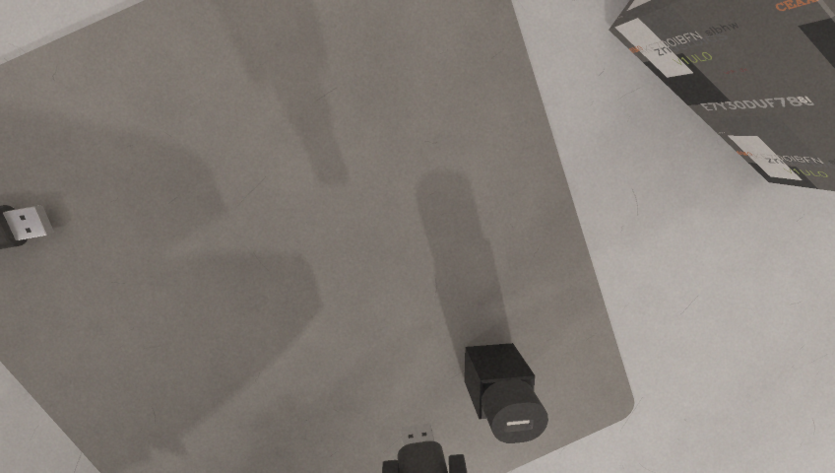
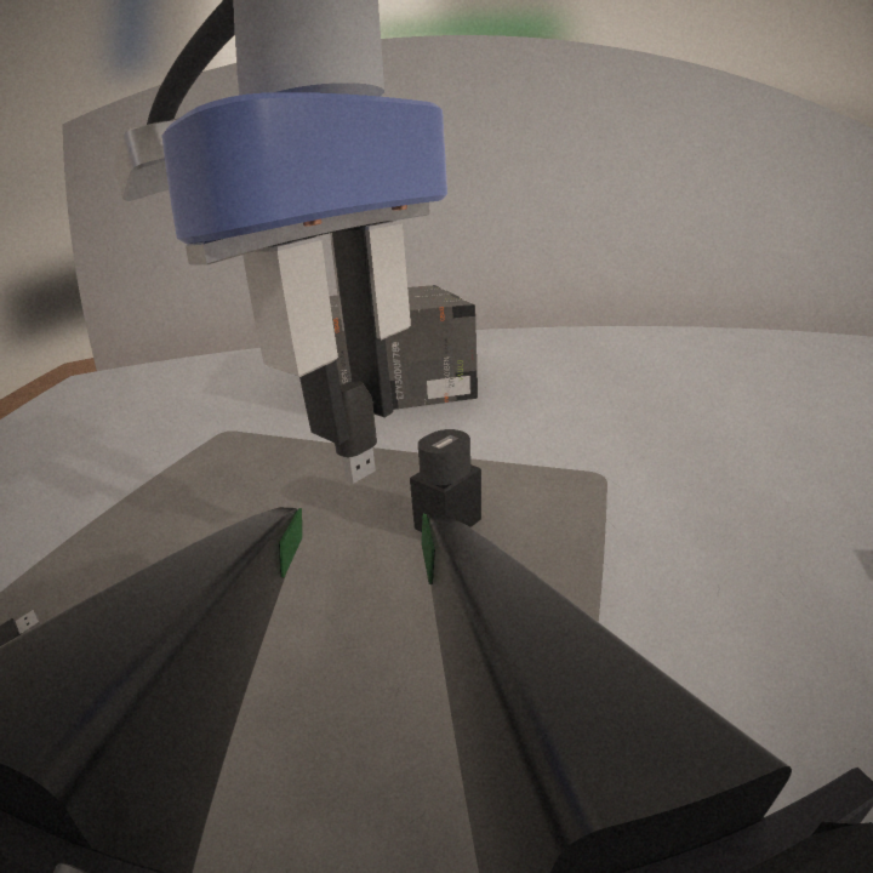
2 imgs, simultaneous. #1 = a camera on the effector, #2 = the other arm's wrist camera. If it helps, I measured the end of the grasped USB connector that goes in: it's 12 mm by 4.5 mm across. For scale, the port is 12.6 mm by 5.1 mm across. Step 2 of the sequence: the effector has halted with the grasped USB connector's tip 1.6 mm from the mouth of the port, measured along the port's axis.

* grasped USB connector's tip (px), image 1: [416, 429]
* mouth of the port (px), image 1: [518, 425]
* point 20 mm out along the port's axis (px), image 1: [538, 464]
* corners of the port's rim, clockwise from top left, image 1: [504, 422], [533, 419], [532, 429], [504, 432]
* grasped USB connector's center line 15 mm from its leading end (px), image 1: [421, 459]
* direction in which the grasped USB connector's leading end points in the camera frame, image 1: [-0.12, -0.26, 0.96]
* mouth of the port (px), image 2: [445, 441]
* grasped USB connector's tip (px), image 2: [361, 475]
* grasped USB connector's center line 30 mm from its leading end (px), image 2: [350, 403]
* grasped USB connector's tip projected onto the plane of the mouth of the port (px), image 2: [361, 479]
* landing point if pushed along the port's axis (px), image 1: [415, 426]

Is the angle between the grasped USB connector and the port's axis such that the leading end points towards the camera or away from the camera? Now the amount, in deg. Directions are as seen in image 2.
0°

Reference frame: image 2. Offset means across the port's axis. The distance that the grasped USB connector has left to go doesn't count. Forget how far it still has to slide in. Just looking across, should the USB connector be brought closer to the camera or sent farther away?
farther away

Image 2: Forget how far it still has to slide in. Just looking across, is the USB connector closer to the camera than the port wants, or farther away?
closer

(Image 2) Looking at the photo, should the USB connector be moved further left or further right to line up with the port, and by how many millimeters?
Further right, 35.6 mm

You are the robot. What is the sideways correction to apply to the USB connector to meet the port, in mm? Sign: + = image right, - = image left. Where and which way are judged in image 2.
+35.6 mm

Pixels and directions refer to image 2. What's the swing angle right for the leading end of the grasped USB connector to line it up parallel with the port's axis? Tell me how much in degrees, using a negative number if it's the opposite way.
0

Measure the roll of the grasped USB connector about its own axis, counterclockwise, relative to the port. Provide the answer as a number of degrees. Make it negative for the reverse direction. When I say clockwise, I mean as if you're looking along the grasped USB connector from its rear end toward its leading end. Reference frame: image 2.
+3

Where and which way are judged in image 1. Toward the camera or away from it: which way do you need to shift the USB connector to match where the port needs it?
Away
